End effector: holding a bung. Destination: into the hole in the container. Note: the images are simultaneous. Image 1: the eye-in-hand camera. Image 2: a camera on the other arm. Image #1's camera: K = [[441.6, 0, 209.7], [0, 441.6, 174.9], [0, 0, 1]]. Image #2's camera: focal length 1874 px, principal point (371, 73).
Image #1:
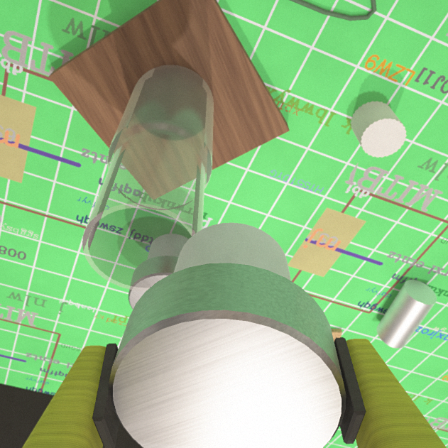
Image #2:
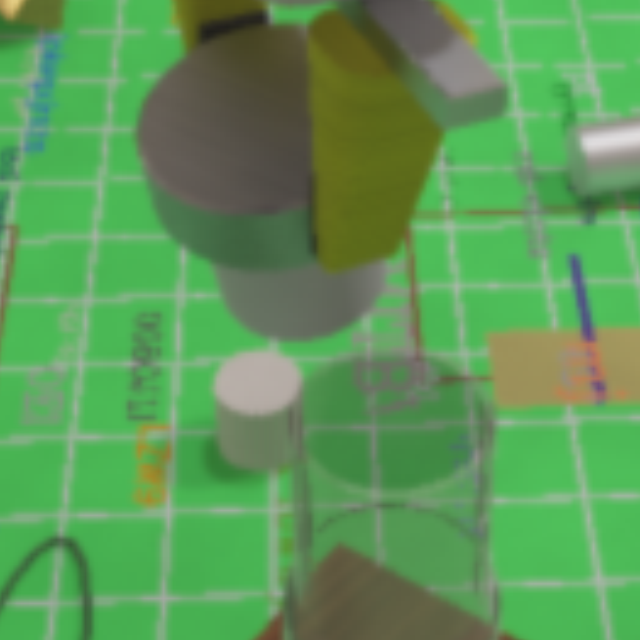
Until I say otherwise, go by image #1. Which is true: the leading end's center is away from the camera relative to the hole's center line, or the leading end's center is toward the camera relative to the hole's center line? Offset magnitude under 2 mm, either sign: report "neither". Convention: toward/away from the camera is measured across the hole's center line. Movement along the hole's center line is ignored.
Toward
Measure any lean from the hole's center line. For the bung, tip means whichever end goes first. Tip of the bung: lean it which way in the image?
Left
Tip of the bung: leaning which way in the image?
Right
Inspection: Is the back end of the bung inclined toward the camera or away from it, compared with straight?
The back end is inclined 8° toward the camera.
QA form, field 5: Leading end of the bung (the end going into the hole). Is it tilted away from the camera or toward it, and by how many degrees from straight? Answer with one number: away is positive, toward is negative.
8°
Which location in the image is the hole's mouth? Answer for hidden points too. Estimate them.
(142, 250)
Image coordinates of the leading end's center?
(232, 270)
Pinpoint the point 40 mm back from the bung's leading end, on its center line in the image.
(225, 396)
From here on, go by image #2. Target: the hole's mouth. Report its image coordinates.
(392, 418)
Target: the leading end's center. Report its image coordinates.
(303, 275)
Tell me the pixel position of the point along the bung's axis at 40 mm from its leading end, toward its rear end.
(270, 120)
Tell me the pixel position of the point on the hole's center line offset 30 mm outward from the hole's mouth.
(392, 292)
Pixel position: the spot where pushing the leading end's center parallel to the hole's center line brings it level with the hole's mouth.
(305, 326)
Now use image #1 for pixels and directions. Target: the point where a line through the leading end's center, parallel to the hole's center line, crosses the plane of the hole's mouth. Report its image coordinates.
(231, 239)
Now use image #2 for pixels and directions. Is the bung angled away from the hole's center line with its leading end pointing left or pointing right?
Right
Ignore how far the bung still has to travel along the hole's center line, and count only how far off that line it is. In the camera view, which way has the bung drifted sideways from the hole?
To the left
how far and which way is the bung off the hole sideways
15 mm left
